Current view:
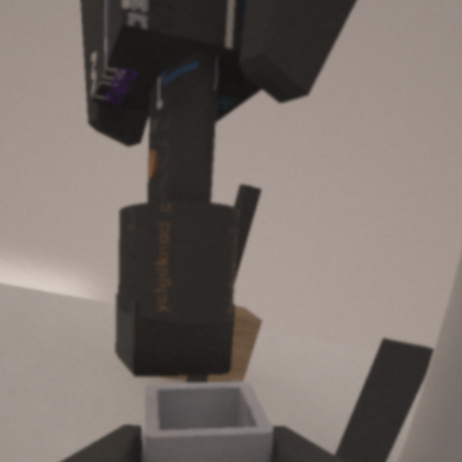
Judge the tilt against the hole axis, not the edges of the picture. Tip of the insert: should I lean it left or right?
Right.

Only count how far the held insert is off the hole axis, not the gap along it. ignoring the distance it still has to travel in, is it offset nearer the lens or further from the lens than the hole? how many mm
nearer the lens, 2 mm

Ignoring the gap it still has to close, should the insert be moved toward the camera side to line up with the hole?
No

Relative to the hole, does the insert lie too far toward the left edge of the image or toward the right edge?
It lies too far toward the left edge.

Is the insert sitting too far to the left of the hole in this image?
Yes

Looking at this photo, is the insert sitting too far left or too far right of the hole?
It's sitting too far left.

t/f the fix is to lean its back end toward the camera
true

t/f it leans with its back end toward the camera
false

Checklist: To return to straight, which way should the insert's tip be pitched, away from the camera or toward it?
The tip should be pitched 9° away from the camera.
